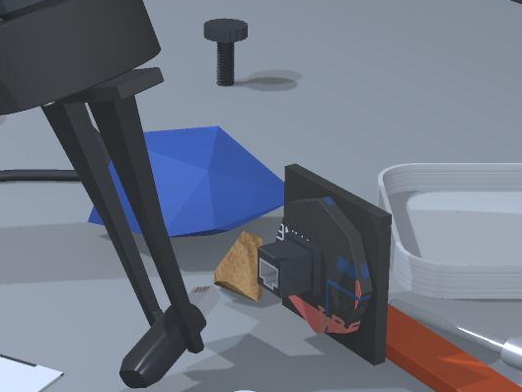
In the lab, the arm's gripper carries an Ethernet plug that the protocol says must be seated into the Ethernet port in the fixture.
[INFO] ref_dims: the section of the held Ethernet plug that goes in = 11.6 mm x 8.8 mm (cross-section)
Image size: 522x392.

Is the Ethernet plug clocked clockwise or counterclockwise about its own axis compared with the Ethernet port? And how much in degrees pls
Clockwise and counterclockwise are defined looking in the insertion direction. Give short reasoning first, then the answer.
Across its leading end, its midline runs from (202, 284) to (212, 300)
Matched to the Ethernet port, that would run from (205, 284) to (210, 300)
So it's rolled about 19° counterclockwise
=> 19° counterclockwise

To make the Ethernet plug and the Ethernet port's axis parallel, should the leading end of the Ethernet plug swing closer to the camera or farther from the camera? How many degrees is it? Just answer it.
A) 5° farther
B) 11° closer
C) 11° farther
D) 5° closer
B

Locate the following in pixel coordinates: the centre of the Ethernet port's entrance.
(268, 272)

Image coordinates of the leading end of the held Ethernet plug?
(207, 292)

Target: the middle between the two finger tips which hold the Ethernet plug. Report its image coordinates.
(181, 347)

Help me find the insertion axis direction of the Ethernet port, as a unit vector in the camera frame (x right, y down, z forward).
[0.82, -0.17, 0.54]

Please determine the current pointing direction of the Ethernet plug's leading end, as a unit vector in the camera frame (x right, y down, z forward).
[0.51, -0.54, 0.67]

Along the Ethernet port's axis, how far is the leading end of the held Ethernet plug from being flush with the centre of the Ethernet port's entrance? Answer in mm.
30.9 mm

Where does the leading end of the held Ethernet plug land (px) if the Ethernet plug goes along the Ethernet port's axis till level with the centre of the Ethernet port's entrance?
(268, 275)

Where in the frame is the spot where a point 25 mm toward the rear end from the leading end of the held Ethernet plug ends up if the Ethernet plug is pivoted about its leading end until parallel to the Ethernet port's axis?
(156, 307)
